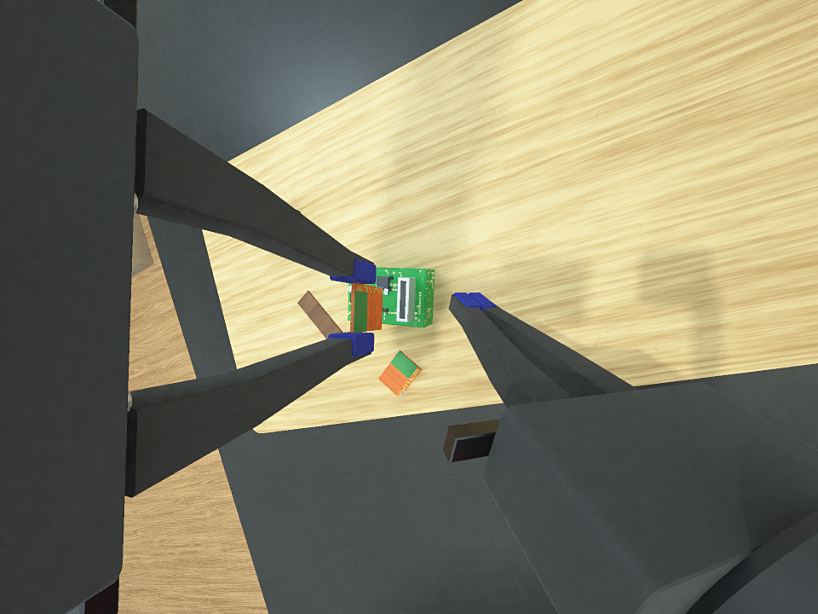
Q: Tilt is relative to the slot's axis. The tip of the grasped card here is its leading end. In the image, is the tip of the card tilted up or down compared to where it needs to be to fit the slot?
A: down

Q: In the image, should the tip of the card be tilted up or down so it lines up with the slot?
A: up

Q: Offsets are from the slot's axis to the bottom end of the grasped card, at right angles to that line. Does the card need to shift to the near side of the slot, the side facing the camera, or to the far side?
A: far

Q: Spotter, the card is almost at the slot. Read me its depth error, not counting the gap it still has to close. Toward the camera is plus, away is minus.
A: +1.5 mm

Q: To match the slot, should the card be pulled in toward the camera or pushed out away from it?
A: Pushed out

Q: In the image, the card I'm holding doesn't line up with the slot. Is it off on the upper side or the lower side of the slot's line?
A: lower

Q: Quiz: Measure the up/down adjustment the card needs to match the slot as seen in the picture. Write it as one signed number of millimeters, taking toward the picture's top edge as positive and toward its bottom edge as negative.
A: +2.7 mm

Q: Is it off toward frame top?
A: No

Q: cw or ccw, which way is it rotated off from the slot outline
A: ccw

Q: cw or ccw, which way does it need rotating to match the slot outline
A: cw

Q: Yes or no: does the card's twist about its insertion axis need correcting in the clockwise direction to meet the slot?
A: Yes
